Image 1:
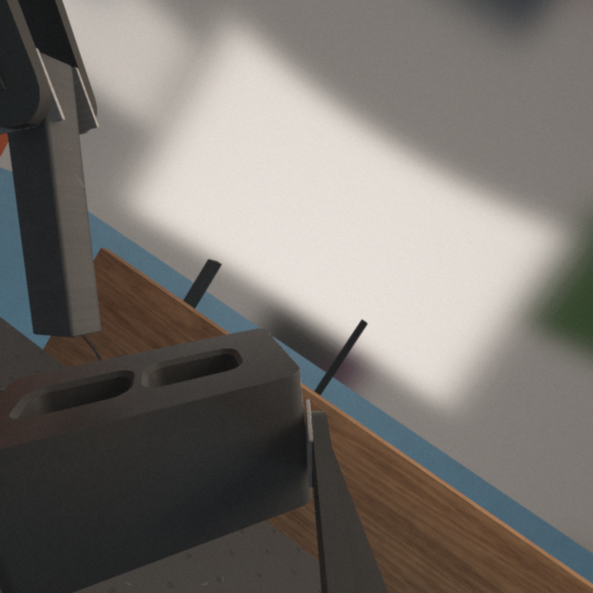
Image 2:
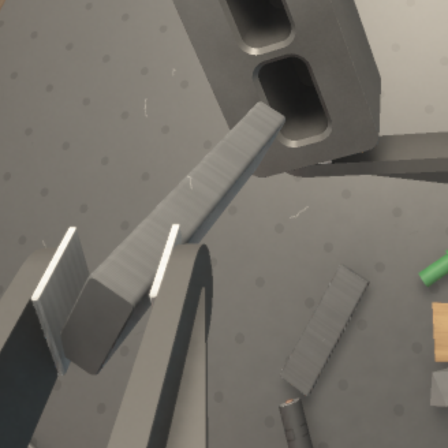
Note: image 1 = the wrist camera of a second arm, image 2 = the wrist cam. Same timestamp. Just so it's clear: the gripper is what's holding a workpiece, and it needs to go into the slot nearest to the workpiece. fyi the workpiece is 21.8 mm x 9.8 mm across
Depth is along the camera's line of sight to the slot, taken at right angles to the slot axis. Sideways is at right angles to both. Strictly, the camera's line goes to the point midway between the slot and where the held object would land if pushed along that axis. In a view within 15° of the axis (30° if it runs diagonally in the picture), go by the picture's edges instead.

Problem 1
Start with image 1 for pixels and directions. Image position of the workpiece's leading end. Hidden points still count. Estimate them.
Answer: (67, 332)
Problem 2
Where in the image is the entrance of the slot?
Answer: (77, 392)
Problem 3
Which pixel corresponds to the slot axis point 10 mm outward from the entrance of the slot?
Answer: (68, 361)
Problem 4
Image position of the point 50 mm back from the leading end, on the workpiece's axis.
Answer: (47, 166)
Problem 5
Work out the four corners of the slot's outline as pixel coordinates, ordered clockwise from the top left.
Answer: (31, 391), (130, 369), (126, 392), (11, 419)
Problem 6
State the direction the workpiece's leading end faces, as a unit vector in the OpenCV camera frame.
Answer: [0.06, 0.99, 0.09]
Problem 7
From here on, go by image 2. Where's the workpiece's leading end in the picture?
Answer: (257, 136)
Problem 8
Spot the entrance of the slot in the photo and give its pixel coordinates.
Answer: (292, 101)
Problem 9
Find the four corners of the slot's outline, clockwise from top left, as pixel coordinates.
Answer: (252, 69), (301, 54), (331, 133), (284, 146)
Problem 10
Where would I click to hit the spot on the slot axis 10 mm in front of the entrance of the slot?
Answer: (287, 116)
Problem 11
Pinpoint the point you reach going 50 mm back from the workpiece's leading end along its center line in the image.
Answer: (170, 237)
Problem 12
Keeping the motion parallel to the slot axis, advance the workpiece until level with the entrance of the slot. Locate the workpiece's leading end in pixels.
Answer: (267, 111)
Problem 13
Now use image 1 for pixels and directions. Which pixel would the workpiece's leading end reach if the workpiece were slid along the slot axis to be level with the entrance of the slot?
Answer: (80, 379)
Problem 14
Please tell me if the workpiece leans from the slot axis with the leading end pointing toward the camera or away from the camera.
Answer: toward
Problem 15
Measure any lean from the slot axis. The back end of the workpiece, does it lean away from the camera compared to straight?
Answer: Yes
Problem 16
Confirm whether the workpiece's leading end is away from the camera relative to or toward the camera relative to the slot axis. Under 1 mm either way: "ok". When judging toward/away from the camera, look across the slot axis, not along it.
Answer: away
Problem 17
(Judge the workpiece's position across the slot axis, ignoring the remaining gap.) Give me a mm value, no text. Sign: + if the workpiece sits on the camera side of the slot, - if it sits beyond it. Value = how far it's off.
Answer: -8.9
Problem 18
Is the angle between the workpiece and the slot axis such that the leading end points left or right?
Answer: left
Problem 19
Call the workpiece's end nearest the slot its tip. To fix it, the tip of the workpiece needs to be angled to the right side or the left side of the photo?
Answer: It needs to be angled to the right side.
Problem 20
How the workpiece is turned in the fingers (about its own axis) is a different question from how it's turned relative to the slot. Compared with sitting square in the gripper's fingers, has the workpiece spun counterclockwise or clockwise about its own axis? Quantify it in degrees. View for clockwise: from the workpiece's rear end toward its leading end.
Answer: clockwise, 31 degrees
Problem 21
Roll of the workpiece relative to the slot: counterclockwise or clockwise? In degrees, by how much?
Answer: clockwise, 49 degrees
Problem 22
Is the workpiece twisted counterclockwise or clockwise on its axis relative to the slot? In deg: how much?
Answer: clockwise, 49 degrees
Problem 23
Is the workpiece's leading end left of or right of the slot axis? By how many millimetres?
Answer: right, 1.5 mm
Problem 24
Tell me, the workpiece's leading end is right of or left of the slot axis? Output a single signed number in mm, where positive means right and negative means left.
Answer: 1.5
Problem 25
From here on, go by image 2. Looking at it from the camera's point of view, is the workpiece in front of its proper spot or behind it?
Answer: behind
